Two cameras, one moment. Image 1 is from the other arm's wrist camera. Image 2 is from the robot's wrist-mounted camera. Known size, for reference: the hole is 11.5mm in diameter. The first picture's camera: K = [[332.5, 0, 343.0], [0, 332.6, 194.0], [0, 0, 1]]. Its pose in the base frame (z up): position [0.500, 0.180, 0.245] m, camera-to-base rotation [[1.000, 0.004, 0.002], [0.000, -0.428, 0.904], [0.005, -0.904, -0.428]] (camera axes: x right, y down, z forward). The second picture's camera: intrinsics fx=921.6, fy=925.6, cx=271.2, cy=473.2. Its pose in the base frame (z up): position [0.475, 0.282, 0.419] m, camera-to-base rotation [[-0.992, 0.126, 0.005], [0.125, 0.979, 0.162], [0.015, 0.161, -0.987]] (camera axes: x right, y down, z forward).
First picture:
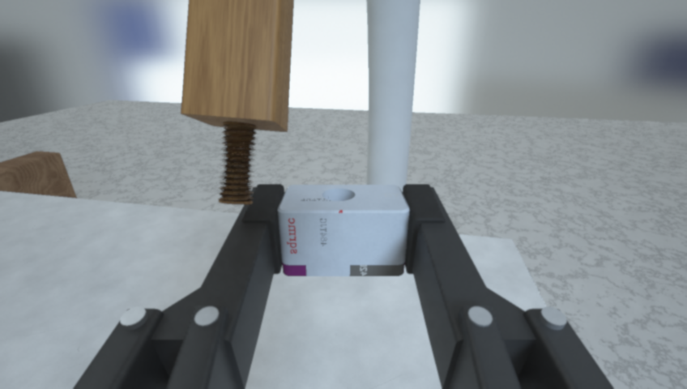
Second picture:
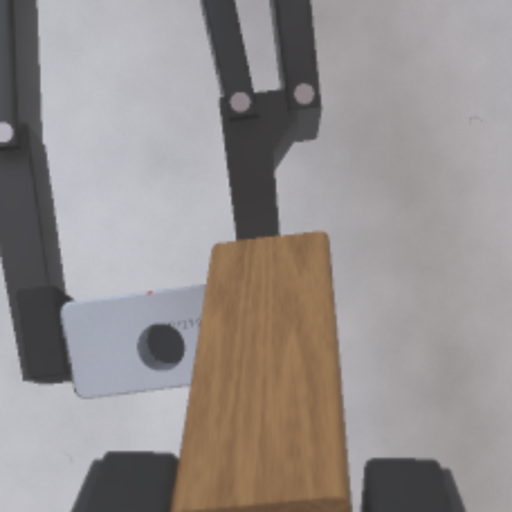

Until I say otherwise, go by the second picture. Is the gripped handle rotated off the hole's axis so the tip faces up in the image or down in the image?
up
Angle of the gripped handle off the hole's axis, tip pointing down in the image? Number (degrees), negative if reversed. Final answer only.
-20
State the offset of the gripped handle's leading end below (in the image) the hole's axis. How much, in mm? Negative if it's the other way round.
-20.7
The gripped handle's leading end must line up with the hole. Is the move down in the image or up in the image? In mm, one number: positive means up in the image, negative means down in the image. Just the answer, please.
-20.7
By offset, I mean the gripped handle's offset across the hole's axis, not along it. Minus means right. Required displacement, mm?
27.7 mm
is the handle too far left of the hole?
no
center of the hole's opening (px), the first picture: [338, 194]
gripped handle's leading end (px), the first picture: [235, 202]
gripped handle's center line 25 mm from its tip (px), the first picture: [240, 116]
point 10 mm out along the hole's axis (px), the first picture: [338, 166]
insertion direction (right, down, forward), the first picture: [0.00, 0.92, 0.39]
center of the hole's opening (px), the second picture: [161, 347]
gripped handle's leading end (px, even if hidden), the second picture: [277, 258]
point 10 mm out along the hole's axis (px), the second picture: [157, 350]
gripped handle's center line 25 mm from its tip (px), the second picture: [276, 297]
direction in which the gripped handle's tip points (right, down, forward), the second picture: [0.01, -0.52, 0.85]
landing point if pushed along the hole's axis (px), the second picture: [276, 258]
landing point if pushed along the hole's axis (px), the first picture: [237, 216]
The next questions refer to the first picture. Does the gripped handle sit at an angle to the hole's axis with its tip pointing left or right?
left
